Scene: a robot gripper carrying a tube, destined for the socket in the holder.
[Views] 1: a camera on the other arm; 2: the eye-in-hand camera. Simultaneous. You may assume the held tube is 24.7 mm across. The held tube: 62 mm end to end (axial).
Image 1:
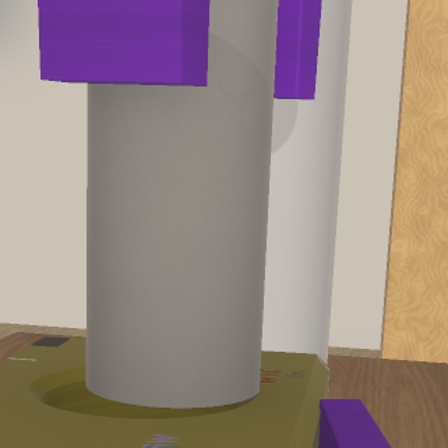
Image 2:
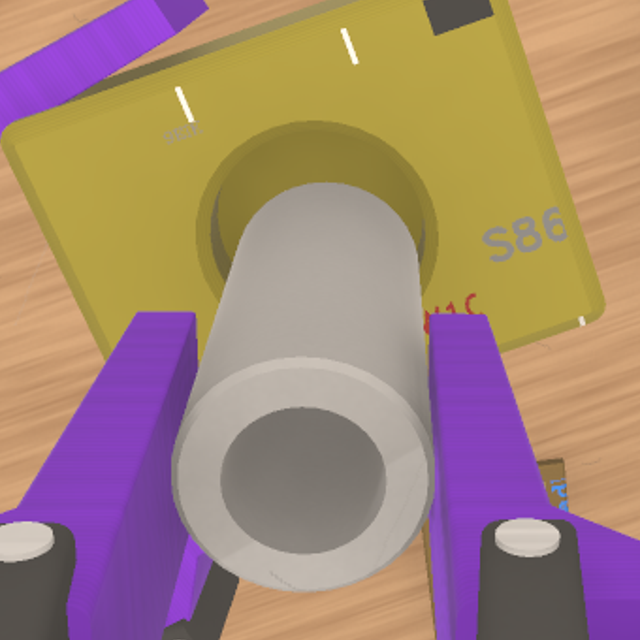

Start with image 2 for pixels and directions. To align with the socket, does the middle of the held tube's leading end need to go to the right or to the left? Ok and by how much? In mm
2 mm left
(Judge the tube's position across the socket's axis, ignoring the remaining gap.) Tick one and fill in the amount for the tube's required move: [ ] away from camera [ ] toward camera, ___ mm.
Toward camera, 4 mm
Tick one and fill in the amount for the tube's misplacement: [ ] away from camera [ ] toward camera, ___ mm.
Away from camera, 4 mm
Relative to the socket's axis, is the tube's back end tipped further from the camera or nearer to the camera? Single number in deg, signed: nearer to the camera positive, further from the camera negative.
-0.4
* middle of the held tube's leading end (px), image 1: (173, 385)
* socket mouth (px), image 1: (144, 388)
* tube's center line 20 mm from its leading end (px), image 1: (177, 244)
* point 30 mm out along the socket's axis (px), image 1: (147, 175)
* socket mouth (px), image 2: (318, 239)
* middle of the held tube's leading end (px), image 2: (327, 270)
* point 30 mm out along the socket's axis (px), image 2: (307, 315)
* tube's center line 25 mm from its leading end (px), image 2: (320, 337)
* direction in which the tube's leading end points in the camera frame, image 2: [-0.09, -0.36, 0.93]
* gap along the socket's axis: 1 mm
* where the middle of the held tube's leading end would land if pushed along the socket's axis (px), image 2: (328, 268)
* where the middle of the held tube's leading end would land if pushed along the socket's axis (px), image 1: (173, 390)
